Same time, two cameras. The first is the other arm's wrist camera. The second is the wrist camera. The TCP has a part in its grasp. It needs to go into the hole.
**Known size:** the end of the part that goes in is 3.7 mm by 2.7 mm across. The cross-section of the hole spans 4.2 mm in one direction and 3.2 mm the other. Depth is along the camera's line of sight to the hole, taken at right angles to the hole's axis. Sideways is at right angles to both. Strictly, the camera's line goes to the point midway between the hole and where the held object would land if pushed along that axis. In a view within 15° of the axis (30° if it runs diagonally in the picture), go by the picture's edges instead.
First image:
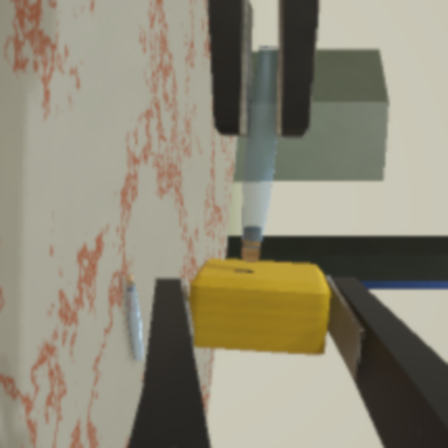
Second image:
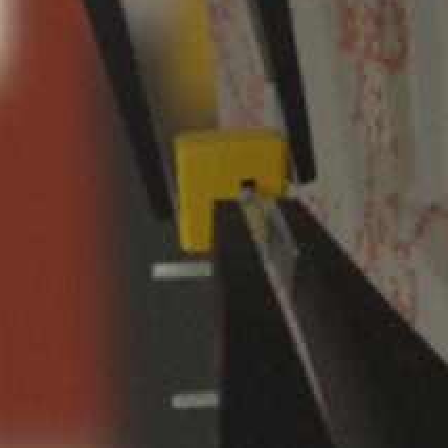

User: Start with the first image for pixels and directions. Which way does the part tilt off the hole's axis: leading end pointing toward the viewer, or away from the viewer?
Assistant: away
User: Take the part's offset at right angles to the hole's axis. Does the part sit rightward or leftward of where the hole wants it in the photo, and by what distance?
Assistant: Rightward, 1.2 mm
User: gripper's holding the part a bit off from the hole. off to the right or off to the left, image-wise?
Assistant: to the right
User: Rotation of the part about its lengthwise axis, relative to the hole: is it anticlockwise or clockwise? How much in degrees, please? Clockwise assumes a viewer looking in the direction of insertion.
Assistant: Hard to tell from this view: probably between 0° and 40° anticlockwise. I'd look again from closer, or from another side.
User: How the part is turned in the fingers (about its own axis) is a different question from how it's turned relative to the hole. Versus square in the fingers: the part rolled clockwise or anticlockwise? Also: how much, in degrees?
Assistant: Unclear from this view: probably between 1° clockwise and 39° anticlockwise. A closer look or another angle would help.
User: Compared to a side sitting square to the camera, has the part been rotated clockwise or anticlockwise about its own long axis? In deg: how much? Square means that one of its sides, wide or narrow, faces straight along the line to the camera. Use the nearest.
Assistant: Can't tell exactly from this view: probably between 41° clockwise and 21° anticlockwise. A closer look or another angle would help.
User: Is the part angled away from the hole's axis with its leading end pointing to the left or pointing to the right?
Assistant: left
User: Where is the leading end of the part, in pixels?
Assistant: [249, 261]
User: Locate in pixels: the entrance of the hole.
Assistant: [244, 271]
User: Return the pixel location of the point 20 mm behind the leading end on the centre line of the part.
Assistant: [258, 176]
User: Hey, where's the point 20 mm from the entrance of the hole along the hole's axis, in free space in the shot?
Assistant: [248, 185]
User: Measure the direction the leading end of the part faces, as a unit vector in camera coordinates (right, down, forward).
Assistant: [-0.08, 0.99, 0.15]
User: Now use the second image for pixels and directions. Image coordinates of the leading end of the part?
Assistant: [245, 191]
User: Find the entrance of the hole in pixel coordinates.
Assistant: [248, 185]
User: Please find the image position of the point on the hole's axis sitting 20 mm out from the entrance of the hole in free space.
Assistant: [258, 211]
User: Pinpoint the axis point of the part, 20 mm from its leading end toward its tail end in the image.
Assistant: [251, 213]
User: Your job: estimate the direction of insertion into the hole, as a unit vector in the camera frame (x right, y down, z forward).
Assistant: [0.01, -0.26, 0.97]
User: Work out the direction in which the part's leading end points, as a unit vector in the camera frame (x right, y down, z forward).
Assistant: [0.06, -0.19, 0.98]
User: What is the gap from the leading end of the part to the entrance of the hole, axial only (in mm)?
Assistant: 2.3
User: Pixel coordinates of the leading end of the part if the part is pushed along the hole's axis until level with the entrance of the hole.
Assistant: [244, 188]
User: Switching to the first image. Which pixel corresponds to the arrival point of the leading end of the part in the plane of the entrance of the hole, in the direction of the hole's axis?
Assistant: [249, 270]
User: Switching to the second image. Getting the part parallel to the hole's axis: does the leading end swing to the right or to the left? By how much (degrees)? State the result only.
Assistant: 1° left
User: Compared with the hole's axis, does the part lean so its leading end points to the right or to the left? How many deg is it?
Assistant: 1° right
